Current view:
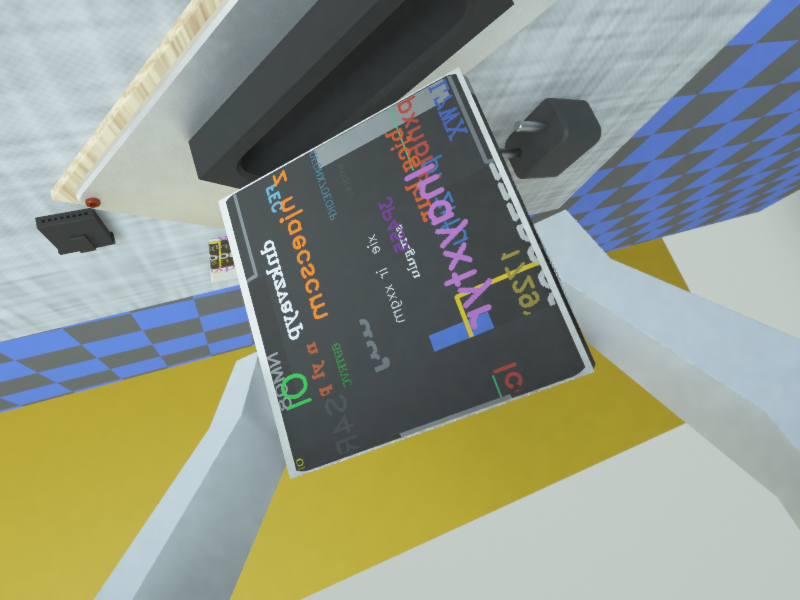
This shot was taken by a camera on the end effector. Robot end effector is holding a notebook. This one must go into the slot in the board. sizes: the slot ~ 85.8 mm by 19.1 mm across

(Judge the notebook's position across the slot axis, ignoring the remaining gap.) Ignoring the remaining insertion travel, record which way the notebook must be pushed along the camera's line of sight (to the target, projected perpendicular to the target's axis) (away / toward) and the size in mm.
Toward, 2.8 mm
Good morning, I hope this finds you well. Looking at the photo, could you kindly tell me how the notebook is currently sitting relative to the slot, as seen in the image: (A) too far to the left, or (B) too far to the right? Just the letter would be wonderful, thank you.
A
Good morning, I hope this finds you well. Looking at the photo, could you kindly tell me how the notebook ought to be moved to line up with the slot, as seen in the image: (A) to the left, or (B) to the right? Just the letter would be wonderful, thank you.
B
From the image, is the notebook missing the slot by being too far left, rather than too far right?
Yes
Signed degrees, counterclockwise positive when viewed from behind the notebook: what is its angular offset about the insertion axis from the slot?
-16
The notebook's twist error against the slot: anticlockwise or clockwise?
The twist error is clockwise.
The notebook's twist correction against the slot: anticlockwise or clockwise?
The twist correction is anticlockwise.
